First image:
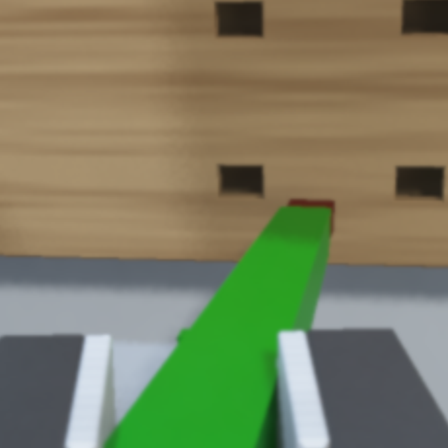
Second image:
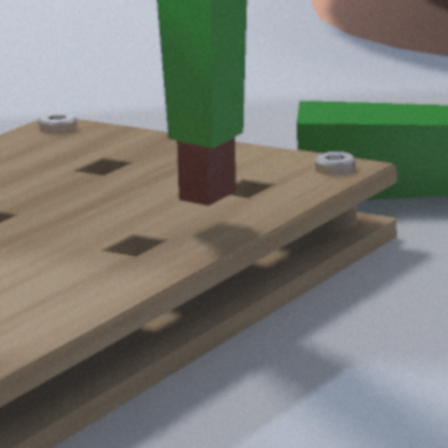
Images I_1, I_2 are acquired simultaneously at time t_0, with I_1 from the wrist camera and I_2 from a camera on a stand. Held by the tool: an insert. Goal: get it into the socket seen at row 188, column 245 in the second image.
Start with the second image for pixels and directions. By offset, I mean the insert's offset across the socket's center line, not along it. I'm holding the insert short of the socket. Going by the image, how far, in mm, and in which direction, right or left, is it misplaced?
4 mm, left
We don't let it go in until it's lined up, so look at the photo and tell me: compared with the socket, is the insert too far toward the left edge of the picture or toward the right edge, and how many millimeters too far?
Toward the left edge, 4 mm
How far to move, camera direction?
13 mm away from the camera.
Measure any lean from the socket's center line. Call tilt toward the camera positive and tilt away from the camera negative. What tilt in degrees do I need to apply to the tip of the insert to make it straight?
+2°
